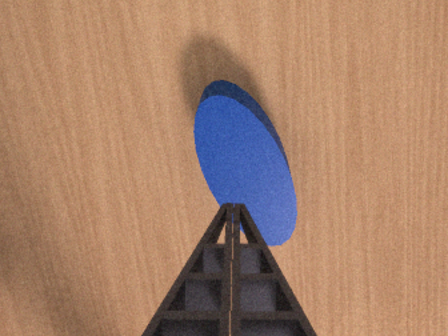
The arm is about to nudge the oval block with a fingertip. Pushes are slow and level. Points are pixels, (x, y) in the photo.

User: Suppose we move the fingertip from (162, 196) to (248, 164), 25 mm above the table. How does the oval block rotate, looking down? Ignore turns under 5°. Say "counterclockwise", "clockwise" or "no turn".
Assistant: no turn
